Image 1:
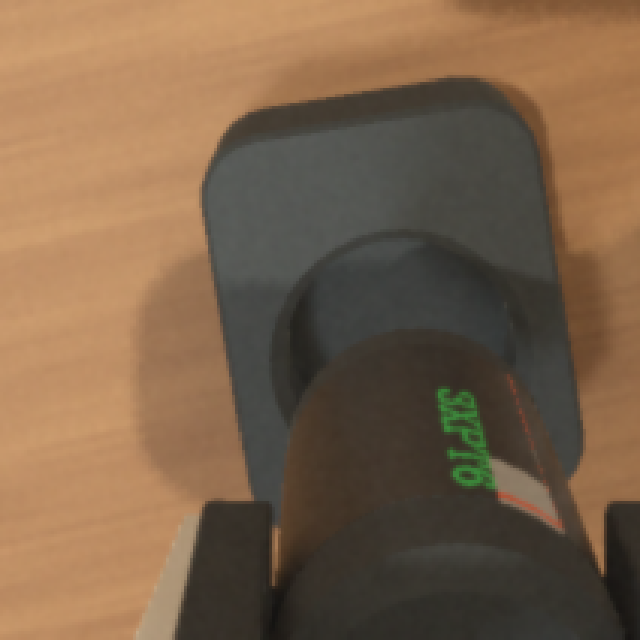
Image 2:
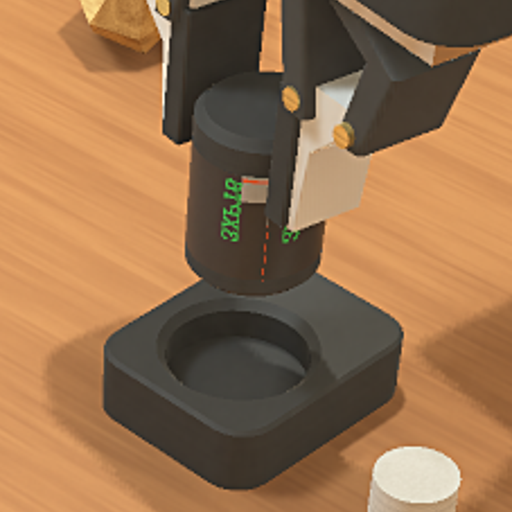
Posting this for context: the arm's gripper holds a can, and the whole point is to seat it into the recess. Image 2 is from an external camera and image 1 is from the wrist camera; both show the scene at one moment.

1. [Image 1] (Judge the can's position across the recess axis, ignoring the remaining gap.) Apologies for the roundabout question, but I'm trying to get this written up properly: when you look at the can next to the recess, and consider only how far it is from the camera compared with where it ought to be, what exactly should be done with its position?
Move it farther from the camera
